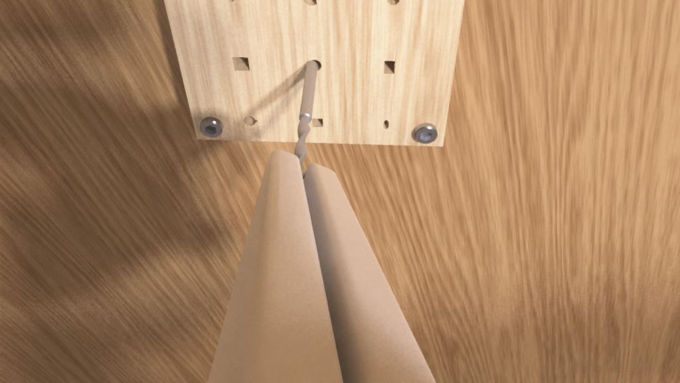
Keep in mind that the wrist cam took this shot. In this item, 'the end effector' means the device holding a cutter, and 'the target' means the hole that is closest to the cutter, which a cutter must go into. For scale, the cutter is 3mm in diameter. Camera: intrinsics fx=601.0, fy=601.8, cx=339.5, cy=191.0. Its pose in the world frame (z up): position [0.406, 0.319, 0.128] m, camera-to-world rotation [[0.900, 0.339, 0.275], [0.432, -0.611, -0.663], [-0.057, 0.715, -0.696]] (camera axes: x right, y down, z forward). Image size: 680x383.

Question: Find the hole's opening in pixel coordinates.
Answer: (314, 65)
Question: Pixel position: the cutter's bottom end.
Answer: (312, 64)
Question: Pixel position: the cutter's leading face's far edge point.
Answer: (311, 69)
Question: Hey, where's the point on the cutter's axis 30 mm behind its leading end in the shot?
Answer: (302, 140)
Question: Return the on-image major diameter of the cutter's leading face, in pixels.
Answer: 11 px
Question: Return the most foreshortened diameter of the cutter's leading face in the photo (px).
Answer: 10 px
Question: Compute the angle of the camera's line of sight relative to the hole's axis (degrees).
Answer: 34 degrees
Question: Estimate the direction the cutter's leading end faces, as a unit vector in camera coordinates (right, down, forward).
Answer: [0.04, -0.72, 0.69]
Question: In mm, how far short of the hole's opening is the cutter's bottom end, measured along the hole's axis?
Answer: 0 mm
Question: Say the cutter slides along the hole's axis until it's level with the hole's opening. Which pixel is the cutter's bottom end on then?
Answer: (312, 64)
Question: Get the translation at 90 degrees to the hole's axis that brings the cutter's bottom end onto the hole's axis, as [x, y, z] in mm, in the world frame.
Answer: [0.8, 0.0, 0.0]
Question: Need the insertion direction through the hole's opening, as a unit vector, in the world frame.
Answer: [0.00, 0.00, -1.00]
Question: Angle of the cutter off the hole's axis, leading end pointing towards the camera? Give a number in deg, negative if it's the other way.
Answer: 0
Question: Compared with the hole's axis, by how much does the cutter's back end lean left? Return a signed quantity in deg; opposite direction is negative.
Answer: -1
